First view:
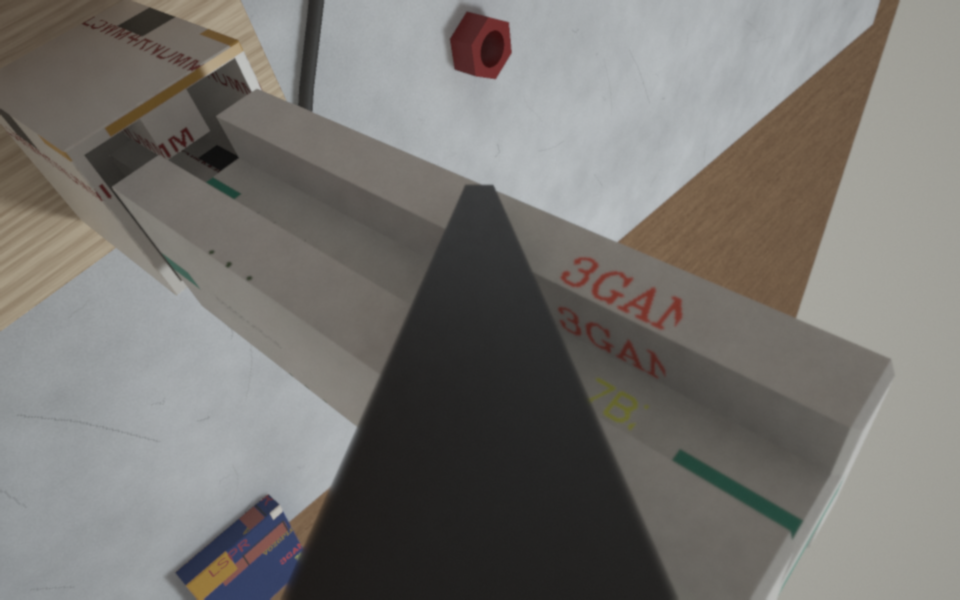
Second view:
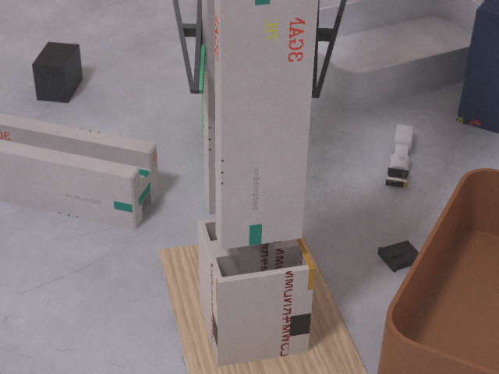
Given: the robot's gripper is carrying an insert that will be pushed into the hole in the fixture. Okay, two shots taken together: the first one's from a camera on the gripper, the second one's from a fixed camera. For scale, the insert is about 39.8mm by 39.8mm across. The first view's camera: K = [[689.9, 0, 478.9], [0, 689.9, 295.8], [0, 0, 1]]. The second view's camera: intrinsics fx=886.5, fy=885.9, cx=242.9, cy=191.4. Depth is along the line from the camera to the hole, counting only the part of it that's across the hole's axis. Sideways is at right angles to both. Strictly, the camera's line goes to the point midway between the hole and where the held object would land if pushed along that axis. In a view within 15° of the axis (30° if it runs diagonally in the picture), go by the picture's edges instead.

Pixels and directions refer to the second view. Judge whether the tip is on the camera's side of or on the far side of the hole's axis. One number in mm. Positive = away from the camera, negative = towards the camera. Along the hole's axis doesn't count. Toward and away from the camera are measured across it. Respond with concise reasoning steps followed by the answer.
The second view: tip at [251, 220], hole at [254, 243]
The first view: tip at [225, 199], hole at [206, 174]
Let g be the gap along the axis, d the offset away from the second view's camera, and s the offset to the right in the second view
s ≈ -1.7 mm
In the second view it looks 11.3 mm out along the axis: 0.77 g + 0.64 d = 11.3
In the first view it looks 6.7 mm out along the axis: 0.57 g - 0.53 d - 0.63 s = 6.7
Solving: g = 12.4 mm, d = 2.7 mm
Answer: 2.7
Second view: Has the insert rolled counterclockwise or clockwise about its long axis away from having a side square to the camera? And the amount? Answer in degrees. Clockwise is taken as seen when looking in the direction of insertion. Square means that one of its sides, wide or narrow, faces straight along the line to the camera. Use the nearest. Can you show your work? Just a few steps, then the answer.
Across its tip, its midline runs from [214, 225] to [288, 215]
Square to the camera, that would run from [214, 219] to [289, 221]
So it's rolled about 15° counterclockwise
Answer: counterclockwise, 15°
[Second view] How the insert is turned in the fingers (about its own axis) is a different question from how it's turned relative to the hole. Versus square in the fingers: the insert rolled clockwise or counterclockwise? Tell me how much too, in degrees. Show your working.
Across its tip, its midline runs from [214, 225] to [288, 215]
Square in the fingers, that would run from [214, 219] to [289, 222]
So it's rolled about 16° counterclockwise
Answer: counterclockwise, 16°
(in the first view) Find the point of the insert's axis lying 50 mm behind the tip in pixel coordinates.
[357, 279]
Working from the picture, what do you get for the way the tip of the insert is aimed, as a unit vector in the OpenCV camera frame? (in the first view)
[-0.74, -0.40, 0.53]
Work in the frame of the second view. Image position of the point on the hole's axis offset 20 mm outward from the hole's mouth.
[255, 211]
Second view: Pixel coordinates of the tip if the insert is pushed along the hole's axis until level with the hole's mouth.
[251, 239]
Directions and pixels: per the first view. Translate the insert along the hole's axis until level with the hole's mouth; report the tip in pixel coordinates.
[199, 183]
